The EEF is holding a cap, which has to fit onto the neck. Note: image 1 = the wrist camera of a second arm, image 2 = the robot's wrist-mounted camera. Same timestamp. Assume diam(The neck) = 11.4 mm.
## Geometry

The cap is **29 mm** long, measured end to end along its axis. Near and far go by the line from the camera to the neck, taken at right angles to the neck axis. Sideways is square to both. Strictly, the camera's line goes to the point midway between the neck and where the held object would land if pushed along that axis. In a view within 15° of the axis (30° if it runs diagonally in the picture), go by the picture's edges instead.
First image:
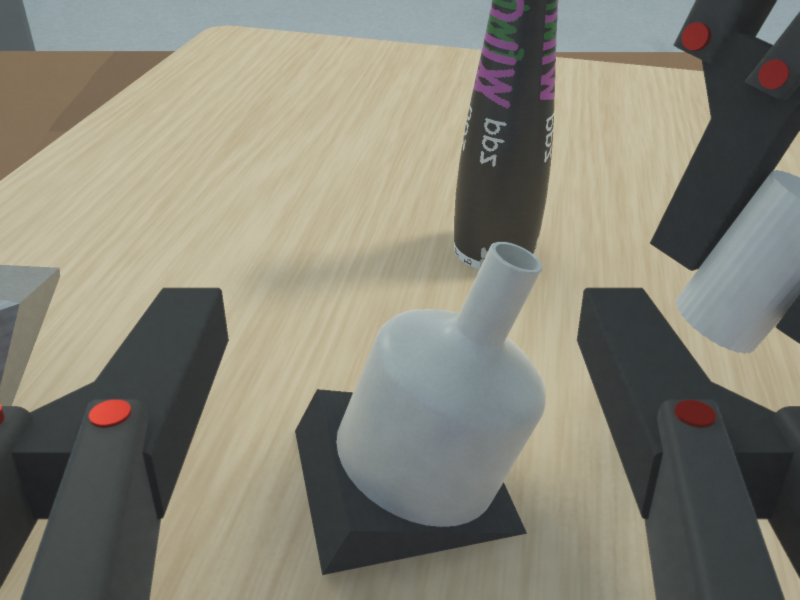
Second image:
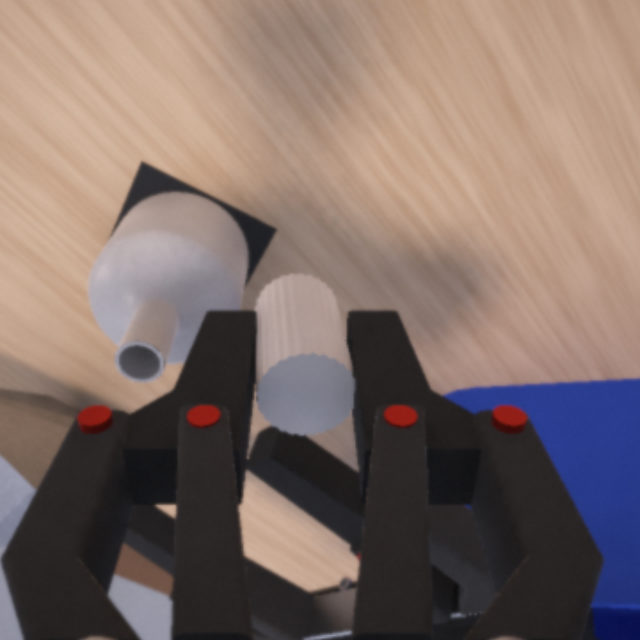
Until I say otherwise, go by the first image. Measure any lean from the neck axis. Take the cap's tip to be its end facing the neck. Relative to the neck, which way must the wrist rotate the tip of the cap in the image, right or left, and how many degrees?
Right, 4 degrees
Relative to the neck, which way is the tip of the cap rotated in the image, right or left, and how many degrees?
Left, 4 degrees
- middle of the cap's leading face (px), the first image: (715, 322)
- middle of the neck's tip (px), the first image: (516, 256)
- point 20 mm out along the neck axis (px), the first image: (560, 168)
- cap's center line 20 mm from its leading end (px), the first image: (783, 239)
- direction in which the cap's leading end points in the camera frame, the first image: [-0.38, 0.76, 0.53]
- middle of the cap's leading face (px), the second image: (296, 310)
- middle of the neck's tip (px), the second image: (139, 362)
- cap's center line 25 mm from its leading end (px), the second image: (305, 382)
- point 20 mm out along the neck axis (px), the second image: (117, 419)
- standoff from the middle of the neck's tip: 5.9 mm
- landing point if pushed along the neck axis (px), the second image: (296, 296)
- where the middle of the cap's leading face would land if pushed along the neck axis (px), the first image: (698, 346)
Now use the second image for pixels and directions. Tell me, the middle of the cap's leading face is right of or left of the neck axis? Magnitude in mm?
right, 29.9 mm
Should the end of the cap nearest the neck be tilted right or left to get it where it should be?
right
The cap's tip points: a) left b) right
a
